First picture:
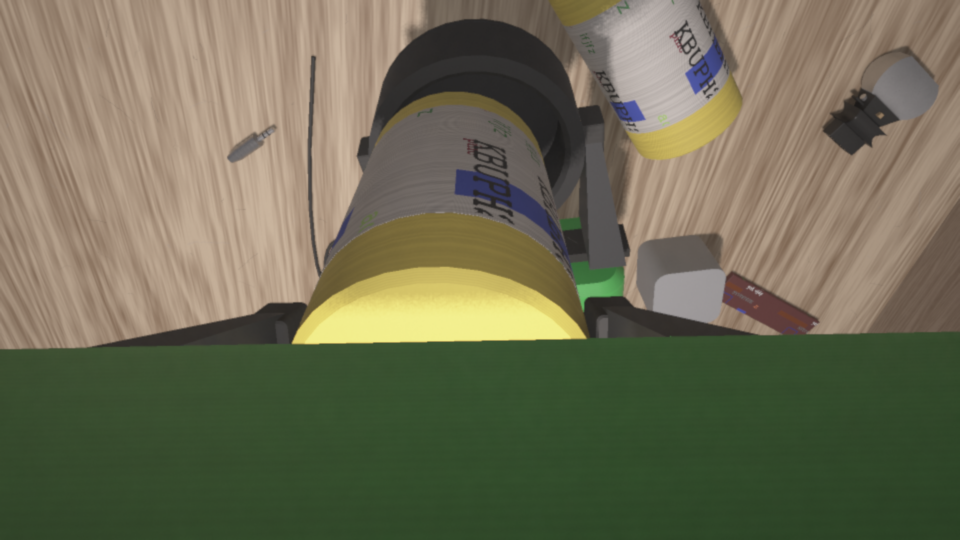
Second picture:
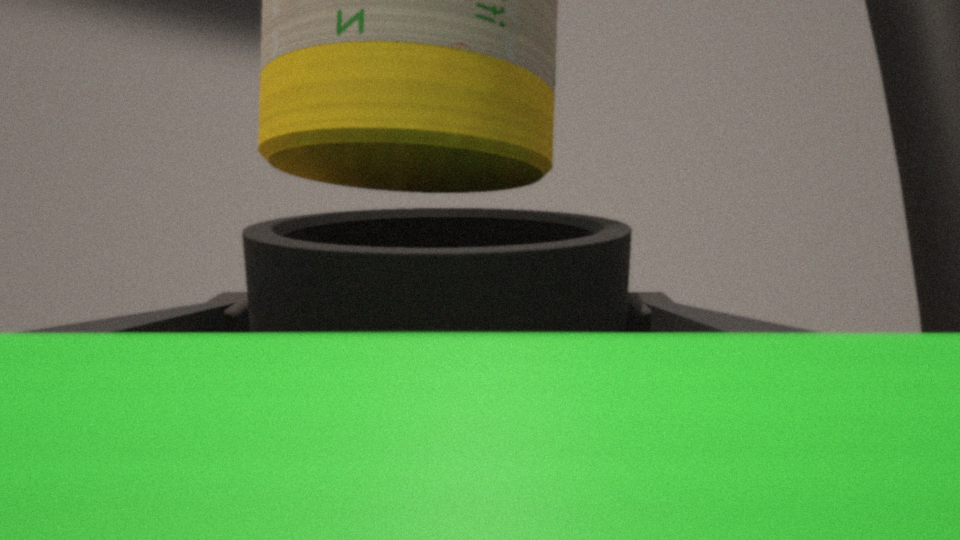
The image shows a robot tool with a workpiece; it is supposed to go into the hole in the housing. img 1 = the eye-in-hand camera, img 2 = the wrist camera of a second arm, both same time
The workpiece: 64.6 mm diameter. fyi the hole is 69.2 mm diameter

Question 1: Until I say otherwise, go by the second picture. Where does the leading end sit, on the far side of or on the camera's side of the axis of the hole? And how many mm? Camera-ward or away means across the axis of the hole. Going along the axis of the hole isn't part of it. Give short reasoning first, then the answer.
The second picture: leading end at [410, 173], hole at [441, 223]
The first picture: leading end at [457, 176], hole at [477, 161]
Let g be the gap along the axis, d the offset away from the second picture's camera, and s the offset to the right in the second picture
s ≈ -7.0 mm
In the second picture it looks 11.3 mm out along the axis: 0.99 g + 0.11 d = 11.3
In the first picture it looks 5.8 mm out along the axis: 0.56 g - 0.8 d - 0.2 s = 5.8
Solving: g = 11.2 mm, d = 2.3 mm
Answer: far side, 2.3 mm

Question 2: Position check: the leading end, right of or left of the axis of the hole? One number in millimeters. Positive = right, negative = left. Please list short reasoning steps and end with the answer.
Leading end at [410, 173], hole at [441, 223]
Gap along the axis ≈ 11.1 mm
Pushed straight in, it lands at [411, 222]
Its miss has a component of 30.4 px left
Scale that way ≈ 4.35 px/mm
Offset = 30.4 / 4.35 = 7.0 mm
Answer: -7.0

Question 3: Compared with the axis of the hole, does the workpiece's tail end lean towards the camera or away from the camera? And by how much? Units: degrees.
away, 11°

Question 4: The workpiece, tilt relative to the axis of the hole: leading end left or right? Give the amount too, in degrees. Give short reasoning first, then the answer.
Leading end at [410, 173]
30 mm back along its center line: [414, 42]
If it were straight, that would be at [406, 33]
The difference has a component of 6.6 px right
At about 4.52 px/mm, that's 6.6 / 4.52 = 1.5 mm
Its tail end leans asin(1.5 / 30) = 3° that way, so its leading end points left
Answer: left, 3°

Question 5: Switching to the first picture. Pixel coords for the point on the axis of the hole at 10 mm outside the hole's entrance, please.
[477, 176]

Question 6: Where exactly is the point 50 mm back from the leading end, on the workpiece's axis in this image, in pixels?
[453, 246]

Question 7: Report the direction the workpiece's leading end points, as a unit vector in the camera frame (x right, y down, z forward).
[-0.01, -0.56, 0.83]

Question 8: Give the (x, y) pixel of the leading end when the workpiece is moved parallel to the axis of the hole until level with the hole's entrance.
[458, 160]

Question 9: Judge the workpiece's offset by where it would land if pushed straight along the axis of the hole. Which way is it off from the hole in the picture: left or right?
Left

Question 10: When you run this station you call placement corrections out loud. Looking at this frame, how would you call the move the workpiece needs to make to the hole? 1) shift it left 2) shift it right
2

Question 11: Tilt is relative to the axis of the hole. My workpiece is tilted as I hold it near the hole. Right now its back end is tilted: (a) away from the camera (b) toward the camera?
b

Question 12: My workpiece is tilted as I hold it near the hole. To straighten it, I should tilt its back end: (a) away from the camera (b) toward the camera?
a

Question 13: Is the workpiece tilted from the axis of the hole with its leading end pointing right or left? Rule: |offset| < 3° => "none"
none

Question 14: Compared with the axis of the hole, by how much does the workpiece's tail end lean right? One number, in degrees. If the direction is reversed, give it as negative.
0
